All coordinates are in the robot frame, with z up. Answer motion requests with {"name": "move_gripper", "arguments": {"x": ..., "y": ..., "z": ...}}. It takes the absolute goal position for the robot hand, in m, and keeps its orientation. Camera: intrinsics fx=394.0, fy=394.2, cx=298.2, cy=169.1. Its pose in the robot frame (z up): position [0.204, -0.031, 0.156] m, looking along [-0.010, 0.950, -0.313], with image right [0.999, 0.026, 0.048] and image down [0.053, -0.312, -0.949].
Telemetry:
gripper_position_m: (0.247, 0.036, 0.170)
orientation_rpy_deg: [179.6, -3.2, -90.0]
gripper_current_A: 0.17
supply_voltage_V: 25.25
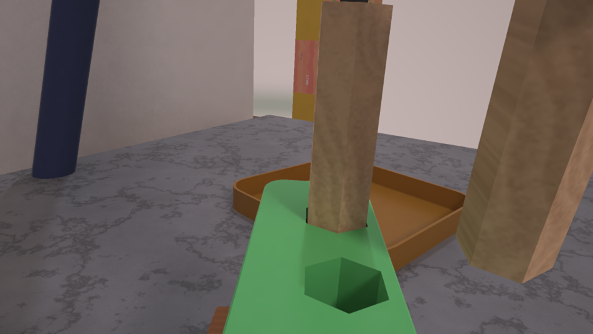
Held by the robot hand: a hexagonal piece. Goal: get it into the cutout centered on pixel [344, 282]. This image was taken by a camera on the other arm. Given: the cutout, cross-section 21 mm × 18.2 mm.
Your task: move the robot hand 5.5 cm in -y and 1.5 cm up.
{"name": "move_gripper", "arguments": {"x": 0.247, "y": -0.019, "z": 0.185}}
